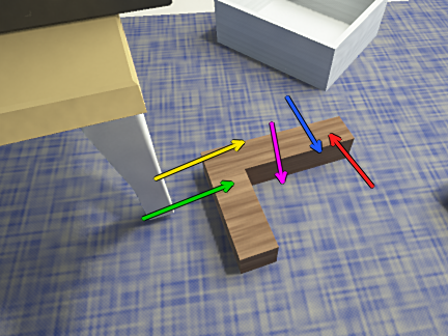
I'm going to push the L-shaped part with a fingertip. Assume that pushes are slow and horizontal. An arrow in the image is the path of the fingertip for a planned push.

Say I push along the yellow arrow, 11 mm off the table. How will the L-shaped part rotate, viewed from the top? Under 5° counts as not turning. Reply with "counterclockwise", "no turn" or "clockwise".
clockwise
